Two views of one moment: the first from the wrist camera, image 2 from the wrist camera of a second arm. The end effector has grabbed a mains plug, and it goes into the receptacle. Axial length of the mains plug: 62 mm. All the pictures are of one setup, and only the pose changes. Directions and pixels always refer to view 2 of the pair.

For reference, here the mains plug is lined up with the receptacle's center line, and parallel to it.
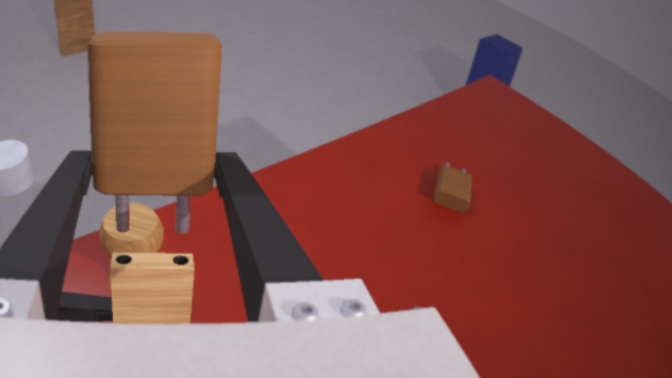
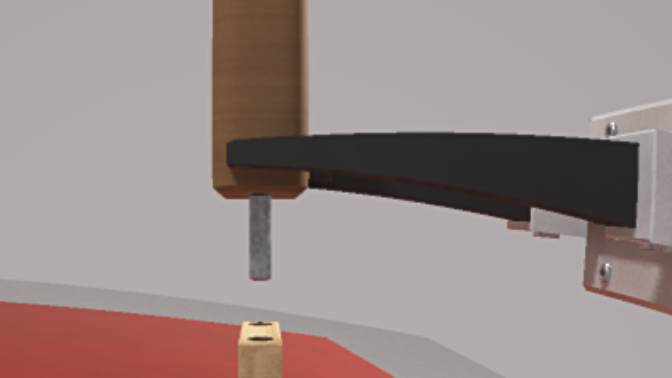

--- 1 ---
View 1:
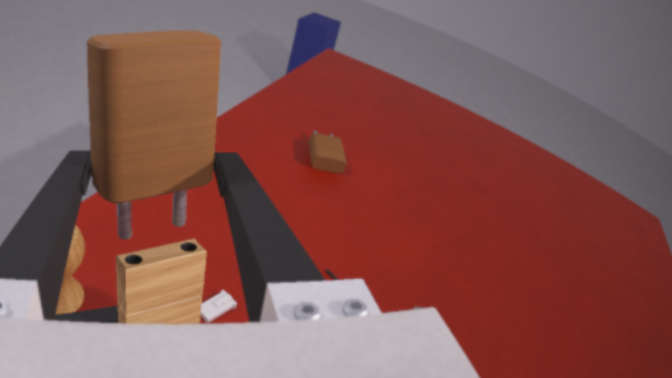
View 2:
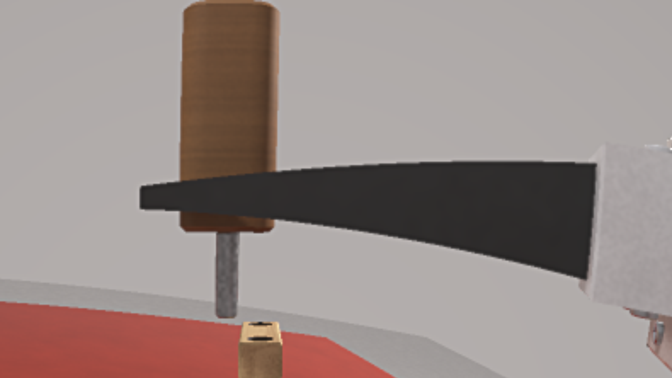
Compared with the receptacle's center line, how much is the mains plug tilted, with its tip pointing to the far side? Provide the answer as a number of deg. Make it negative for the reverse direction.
+1
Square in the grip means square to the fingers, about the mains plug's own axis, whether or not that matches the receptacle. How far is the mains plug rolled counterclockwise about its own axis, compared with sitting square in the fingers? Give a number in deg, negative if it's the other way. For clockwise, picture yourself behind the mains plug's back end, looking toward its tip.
+25
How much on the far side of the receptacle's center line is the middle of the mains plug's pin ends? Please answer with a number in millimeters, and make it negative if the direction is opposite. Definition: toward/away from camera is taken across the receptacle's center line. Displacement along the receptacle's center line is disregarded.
-0.2
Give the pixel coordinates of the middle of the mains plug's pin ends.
(227, 310)
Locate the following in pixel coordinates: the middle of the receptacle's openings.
(260, 330)

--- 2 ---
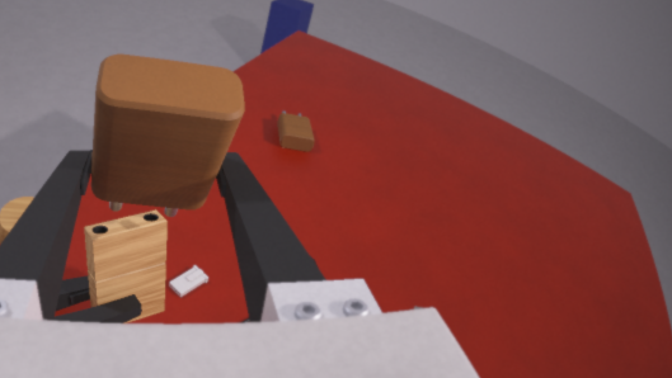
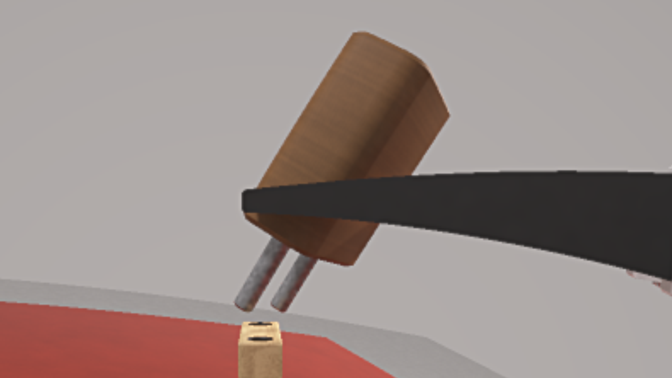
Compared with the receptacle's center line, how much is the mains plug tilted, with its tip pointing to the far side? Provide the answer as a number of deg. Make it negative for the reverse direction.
+7
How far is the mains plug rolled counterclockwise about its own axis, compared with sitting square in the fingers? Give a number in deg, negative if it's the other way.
-2
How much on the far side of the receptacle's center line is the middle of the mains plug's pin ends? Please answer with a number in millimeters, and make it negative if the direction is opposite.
+6.4
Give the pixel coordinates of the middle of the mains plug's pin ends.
(260, 308)
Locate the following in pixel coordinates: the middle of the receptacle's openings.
(260, 330)

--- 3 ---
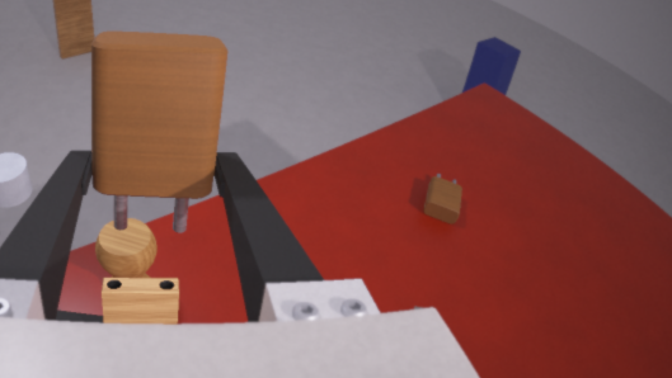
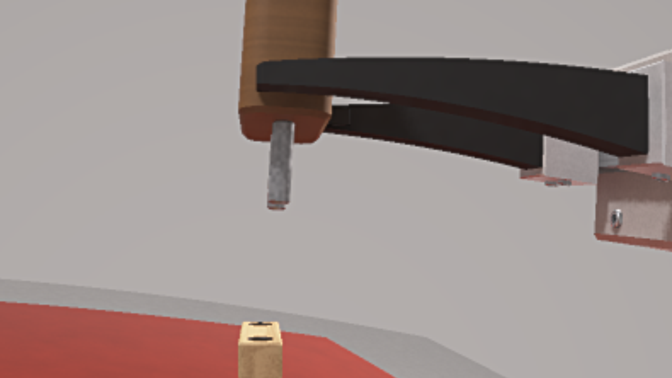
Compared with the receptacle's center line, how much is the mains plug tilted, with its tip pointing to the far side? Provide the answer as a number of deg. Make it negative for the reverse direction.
-2
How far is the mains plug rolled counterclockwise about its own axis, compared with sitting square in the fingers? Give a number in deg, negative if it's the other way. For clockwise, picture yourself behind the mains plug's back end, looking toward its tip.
0
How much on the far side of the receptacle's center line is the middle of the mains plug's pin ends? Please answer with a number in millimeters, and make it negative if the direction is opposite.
+3.3
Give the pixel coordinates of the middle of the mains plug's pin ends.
(277, 207)
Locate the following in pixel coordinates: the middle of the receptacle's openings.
(260, 330)

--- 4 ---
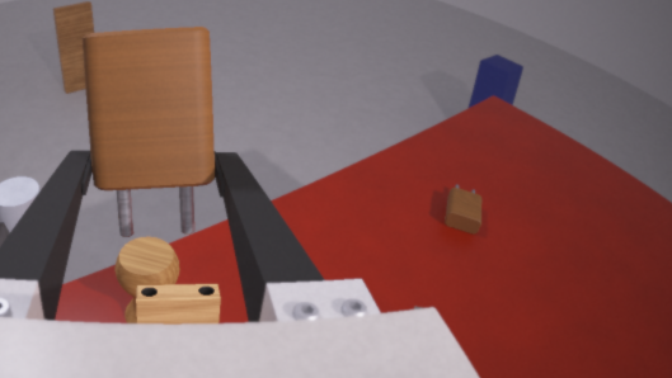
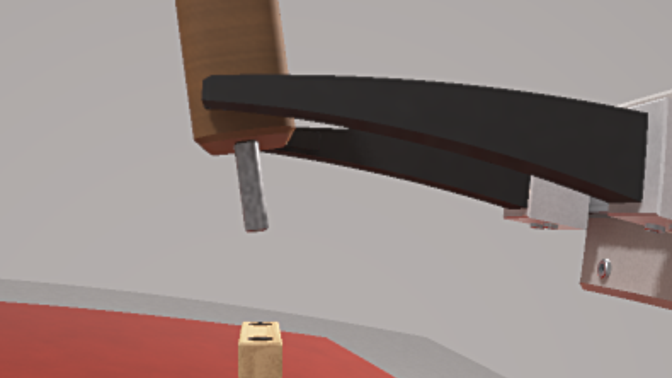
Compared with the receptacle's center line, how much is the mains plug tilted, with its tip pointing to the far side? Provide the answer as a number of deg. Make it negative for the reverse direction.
+2
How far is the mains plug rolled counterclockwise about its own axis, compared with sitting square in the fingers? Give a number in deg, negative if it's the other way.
0
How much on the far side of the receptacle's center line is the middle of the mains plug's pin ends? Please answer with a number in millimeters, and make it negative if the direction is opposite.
-6.5
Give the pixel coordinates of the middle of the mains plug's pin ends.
(257, 229)
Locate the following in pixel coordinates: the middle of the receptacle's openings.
(260, 330)

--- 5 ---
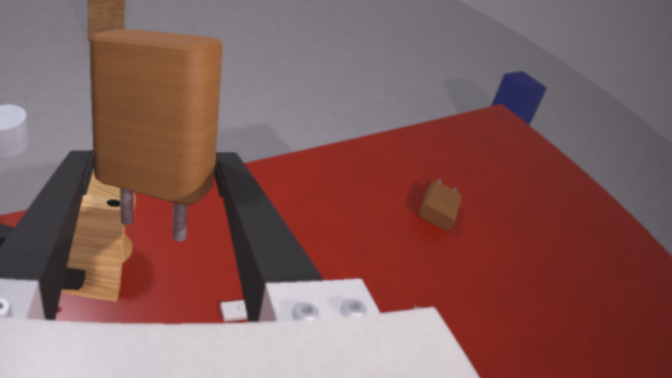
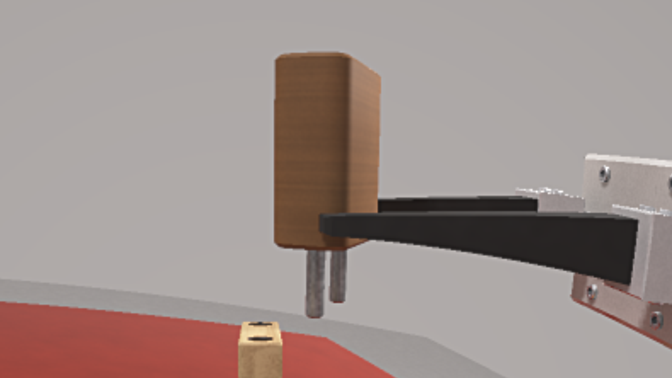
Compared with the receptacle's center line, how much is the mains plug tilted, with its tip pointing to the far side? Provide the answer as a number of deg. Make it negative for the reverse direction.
+5
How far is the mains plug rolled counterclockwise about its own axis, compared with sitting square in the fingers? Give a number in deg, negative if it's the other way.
-28
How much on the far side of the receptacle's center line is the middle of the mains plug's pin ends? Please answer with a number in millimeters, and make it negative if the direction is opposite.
+25.6
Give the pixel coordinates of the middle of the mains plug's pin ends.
(326, 308)
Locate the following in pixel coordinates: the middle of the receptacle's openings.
(260, 330)
